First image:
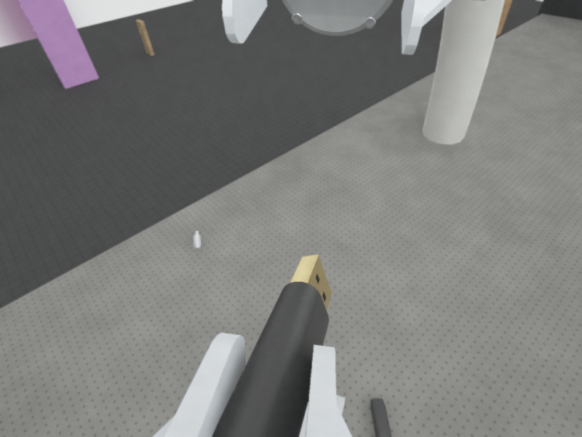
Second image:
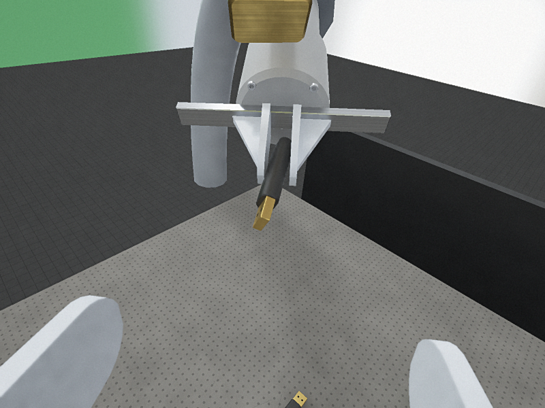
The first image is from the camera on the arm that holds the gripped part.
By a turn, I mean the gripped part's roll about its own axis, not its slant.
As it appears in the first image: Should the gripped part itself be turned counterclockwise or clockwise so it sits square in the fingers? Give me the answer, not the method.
clockwise
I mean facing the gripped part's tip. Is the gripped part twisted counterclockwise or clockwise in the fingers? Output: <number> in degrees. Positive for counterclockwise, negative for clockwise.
-22
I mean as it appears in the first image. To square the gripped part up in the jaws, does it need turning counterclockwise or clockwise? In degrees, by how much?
clockwise, 22°
